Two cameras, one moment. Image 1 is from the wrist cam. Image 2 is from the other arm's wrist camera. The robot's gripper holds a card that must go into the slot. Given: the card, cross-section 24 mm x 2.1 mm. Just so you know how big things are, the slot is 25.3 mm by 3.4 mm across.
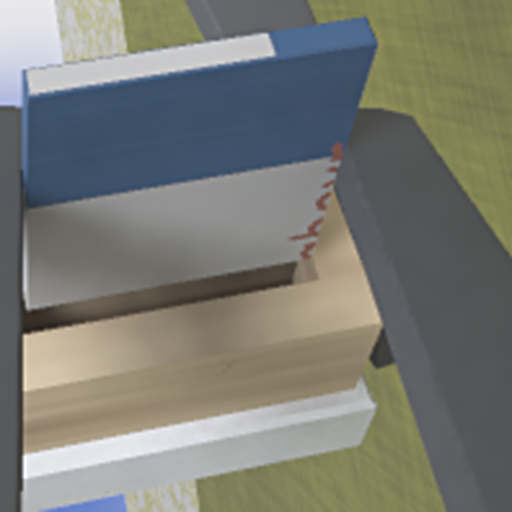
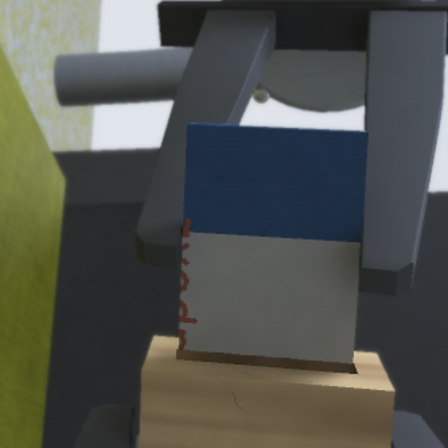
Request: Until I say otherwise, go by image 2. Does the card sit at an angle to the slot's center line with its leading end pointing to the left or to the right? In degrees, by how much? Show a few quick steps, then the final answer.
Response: Leading end at (264, 354)
30 mm back along its center line: (275, 141)
If it were straight, that would be at (275, 141)
The difference has a component of 0.0 px to the right
At about 7.48 px/mm, that's 0.0 / 7.48 = 0.0 mm
Its rear end leans asin(0.0 / 30) = 0° that way
=> 0°

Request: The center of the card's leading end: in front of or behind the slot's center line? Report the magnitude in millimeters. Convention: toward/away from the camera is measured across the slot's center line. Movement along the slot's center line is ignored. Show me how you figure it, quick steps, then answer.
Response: Image 2: leading end at (264, 354), slot at (264, 361)
Image 1: leading end at (167, 271), slot at (166, 285)
Let g be the gap along the axis, d the offset away from image 2's camera, and s the offset to the right in image 2
s ≈ -0.1 mm
In image 2 it looks 0.9 mm out along the axis: 0.91 g + 0.42 d = 0.9
In image 1 it looks 1.0 mm out along the axis: 0.4 g - 0.85 d - 0.34 s = 1.0
Solving: g = 1.2 mm, d = -0.6 mm
=> 0.6 mm in front

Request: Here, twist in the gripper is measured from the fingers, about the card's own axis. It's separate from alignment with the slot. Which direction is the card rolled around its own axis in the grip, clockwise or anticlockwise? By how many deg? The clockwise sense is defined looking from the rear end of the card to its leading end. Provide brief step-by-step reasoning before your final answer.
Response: Across its leading end, its midline runs from (179, 347) to (351, 361)
Square in the fingers, that would run from (181, 341) to (352, 367)
So it's rolled about 10° anticlockwise
=> 10° anticlockwise

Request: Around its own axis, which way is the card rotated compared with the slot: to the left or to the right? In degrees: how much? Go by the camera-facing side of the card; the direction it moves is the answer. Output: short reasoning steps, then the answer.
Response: Across its leading end, its midline runs from (179, 347) to (351, 361)
Matched to the slot, that would run from (179, 347) to (351, 361)
So it's rolled about 0°
=> 0°
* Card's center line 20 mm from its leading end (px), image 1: (187, 147)
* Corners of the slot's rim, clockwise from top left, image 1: (13, 290), (305, 238), (319, 280), (19, 335)
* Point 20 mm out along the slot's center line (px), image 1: (186, 163)
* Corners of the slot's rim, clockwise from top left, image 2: (176, 348), (353, 363), (358, 374), (174, 359)
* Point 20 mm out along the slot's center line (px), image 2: (271, 222)
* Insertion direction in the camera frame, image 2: [-0.04, 0.99, 0.10]
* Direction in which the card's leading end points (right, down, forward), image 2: [-0.04, 0.99, 0.10]
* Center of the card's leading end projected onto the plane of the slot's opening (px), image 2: (263, 362)
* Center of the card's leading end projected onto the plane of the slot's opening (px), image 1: (166, 278)

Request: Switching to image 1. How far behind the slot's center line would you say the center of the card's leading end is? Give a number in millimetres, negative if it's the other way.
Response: 0.5
